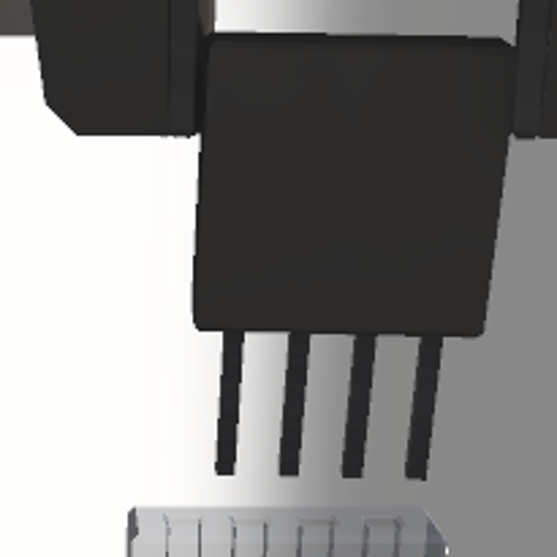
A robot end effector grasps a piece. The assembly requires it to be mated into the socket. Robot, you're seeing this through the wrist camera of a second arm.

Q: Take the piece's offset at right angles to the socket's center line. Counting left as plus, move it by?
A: 1.8 mm

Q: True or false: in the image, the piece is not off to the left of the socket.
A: True

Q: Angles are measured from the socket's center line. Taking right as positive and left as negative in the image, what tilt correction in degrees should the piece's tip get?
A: 2°

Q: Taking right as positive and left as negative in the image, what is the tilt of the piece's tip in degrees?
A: -2°

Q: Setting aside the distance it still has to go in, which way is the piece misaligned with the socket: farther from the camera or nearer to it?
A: Farther

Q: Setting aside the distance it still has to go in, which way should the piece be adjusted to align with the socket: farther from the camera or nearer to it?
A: Nearer

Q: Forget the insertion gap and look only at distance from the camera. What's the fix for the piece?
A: Move it toward the camera.

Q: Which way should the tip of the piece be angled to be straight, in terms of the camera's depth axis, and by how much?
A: Toward the camera, 5°

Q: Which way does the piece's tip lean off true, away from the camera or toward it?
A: Away
